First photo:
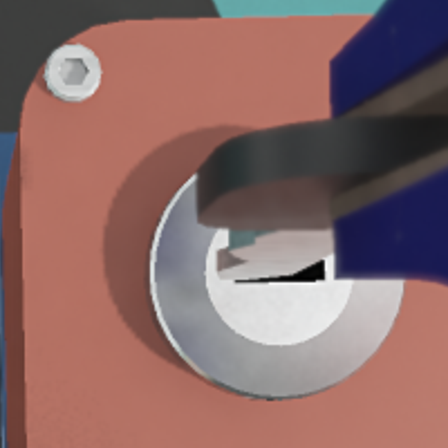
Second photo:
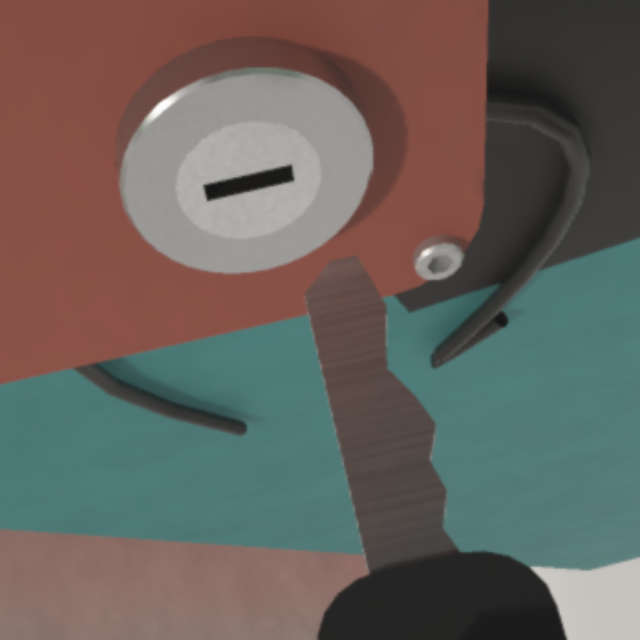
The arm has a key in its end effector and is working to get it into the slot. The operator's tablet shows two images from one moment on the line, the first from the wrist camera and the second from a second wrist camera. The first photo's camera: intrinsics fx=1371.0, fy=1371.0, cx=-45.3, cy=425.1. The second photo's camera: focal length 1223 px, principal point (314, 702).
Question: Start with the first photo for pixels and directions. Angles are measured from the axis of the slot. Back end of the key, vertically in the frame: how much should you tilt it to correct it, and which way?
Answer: 2°, down
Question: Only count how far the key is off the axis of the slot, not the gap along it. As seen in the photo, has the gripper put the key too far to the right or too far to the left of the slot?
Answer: It has put it too far to the left.
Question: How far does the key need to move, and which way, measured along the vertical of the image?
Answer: 1.0 mm toward the top
